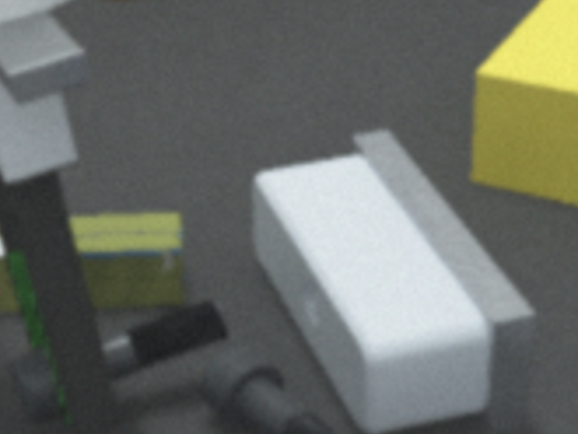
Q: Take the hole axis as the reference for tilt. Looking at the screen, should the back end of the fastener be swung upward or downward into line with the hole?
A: upward
